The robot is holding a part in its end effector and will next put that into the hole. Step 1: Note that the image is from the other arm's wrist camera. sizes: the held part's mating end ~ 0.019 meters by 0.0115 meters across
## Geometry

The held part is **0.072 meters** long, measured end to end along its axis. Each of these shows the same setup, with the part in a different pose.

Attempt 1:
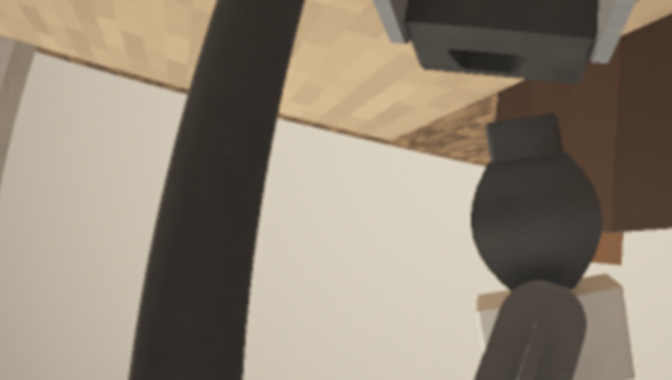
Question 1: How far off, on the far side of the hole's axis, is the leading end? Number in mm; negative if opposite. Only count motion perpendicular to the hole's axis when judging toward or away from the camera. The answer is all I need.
0
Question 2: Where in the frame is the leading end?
[520, 119]

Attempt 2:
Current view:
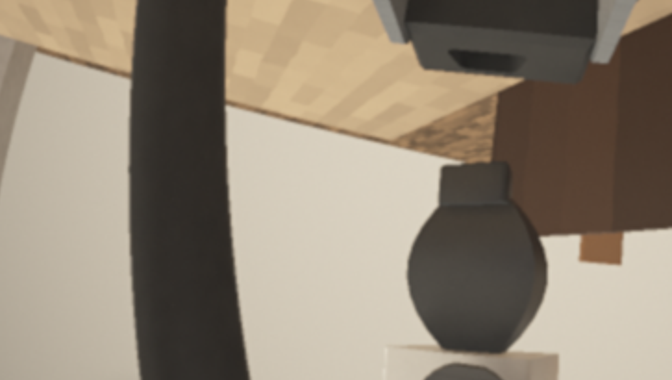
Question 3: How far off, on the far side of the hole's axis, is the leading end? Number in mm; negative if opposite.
-1
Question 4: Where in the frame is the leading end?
[481, 168]

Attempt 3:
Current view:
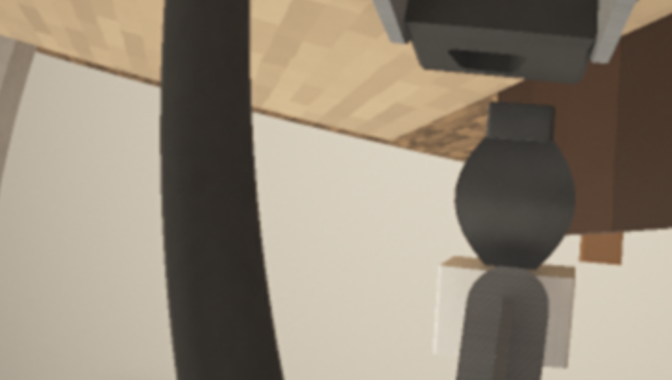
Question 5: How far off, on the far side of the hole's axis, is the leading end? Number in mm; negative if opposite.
11
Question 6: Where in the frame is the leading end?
[523, 105]

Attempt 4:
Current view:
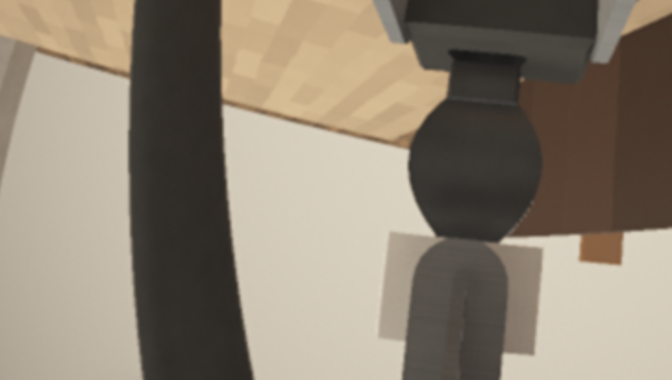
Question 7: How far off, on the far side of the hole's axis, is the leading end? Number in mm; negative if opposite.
0
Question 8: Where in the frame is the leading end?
[486, 70]

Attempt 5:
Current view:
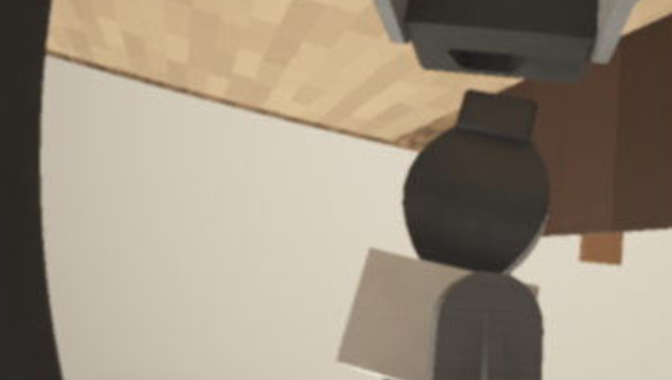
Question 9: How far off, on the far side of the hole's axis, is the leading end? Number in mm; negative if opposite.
-5
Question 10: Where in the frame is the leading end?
[501, 105]
